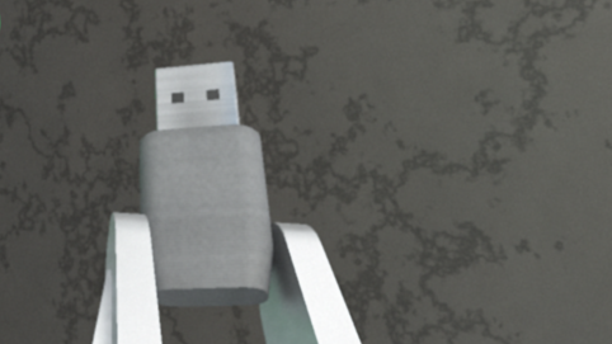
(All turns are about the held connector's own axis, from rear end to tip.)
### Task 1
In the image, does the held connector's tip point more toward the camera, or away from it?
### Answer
Away
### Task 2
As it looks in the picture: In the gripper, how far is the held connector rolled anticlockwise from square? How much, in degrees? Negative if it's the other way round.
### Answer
17
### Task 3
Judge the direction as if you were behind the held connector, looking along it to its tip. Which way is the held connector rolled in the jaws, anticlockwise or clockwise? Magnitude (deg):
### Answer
Anticlockwise, 17°
